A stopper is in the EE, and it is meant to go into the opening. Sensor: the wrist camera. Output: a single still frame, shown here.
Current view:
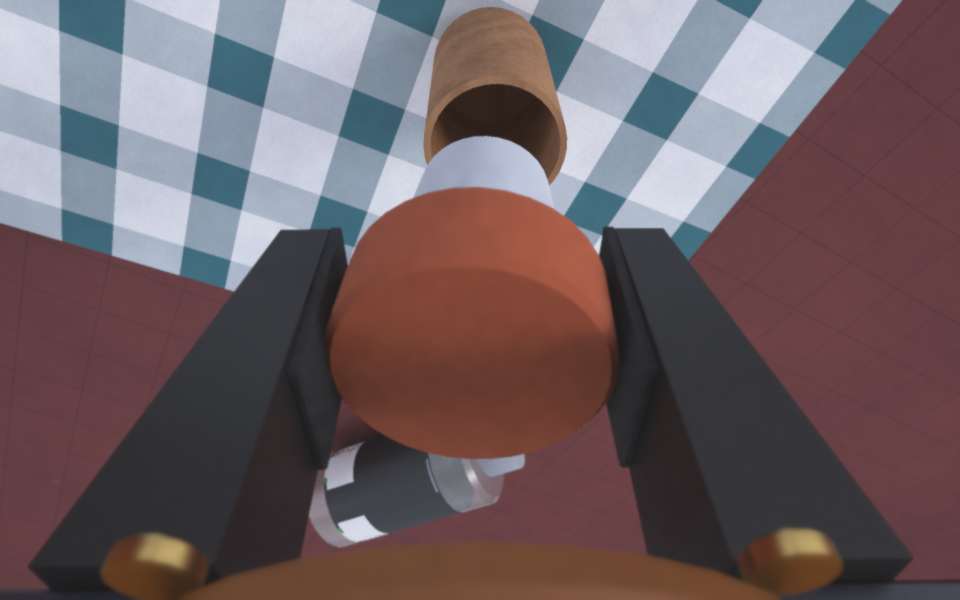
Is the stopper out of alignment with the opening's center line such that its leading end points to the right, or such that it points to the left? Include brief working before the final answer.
Leading end at (484,196)
30 mm back along its center line: (474,317)
If it were straight, that would be at (488,317)
The difference has a component of 13.7 px to the left
At about 7.71 px/mm, that's 13.7 / 7.71 = 1.8 mm
Its tail end leans asin(1.8 / 30) = 3° that way, so its leading end points to the right
Answer: right

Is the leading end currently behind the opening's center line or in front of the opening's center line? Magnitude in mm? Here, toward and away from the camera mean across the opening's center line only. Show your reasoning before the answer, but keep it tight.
Leading end at (484,196), opening at (495,148)
Gap along the axis ≈ 19.5 mm
Pushed straight in, it lands at (482,143)
Its miss has a component of 5.5 px toward the viewer
Scale that way ≈ 4.81 px/mm
Offset = 5.5 / 4.81 = 1.1 mm
Answer: in front, 1.1 mm

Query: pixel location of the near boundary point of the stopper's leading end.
(480,136)

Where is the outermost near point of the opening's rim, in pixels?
(492,83)

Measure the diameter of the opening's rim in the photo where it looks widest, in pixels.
130 px

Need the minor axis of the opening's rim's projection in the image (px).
119 px

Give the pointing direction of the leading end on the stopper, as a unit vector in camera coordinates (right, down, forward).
[0.05, -0.65, 0.76]

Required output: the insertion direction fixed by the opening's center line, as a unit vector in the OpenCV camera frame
[-0.01, -0.65, 0.76]

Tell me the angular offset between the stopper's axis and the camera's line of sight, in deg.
31°
